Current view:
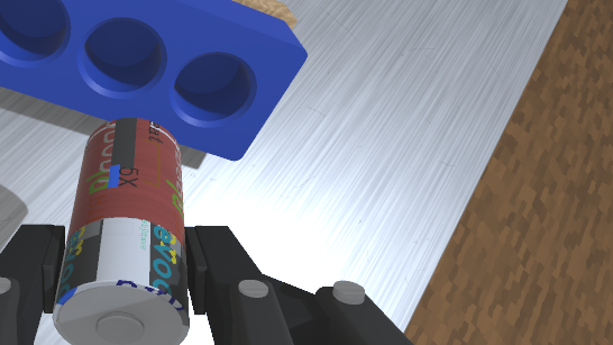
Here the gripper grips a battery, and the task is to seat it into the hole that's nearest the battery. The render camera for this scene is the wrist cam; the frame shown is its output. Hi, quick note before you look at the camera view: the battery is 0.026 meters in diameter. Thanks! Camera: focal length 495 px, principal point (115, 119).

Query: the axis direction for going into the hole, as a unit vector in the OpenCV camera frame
[0.02, -0.55, 0.84]

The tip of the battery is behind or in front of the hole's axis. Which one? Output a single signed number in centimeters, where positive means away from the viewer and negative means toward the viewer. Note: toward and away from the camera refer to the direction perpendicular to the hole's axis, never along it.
+0.7

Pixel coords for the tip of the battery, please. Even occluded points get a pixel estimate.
(132, 156)

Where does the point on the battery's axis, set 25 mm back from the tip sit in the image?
(127, 225)

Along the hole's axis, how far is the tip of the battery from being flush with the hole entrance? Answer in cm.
4.5 cm

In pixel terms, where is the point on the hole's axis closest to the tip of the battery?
(120, 136)

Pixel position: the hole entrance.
(121, 60)

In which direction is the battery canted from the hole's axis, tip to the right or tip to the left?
Right

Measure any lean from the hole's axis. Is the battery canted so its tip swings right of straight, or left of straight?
Right

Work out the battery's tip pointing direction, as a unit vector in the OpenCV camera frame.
[0.07, -0.58, 0.81]

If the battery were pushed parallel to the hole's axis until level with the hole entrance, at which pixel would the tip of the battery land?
(130, 77)

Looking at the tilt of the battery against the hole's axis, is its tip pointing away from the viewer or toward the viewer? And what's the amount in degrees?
2 degrees toward

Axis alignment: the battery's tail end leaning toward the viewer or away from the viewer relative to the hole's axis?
Away
